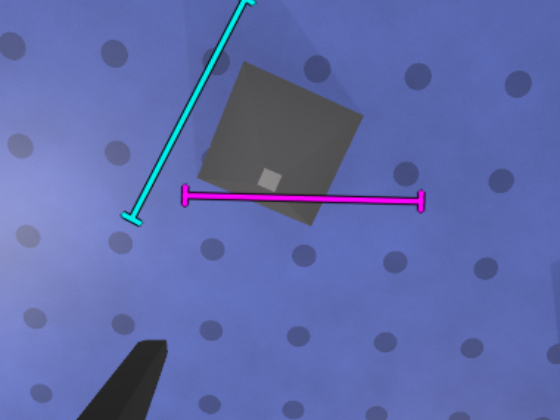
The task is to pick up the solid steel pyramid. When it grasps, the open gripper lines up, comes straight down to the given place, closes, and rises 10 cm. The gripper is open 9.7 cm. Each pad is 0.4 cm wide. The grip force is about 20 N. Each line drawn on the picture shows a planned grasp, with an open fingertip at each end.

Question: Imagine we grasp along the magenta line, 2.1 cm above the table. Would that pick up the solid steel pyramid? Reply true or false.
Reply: false
